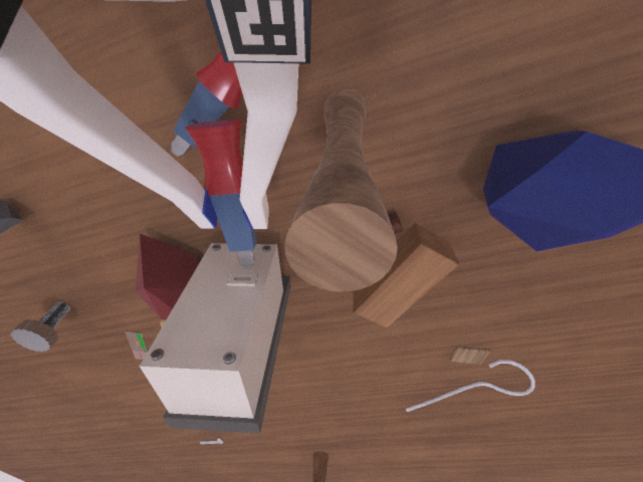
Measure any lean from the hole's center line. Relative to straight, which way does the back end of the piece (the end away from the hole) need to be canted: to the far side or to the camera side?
Camera side

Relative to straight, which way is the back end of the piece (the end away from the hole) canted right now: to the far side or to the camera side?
Far side

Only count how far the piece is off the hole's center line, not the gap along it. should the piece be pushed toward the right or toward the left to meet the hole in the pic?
toward the left

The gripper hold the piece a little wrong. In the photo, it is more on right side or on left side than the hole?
Right side

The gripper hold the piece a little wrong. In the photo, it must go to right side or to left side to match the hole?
Left side
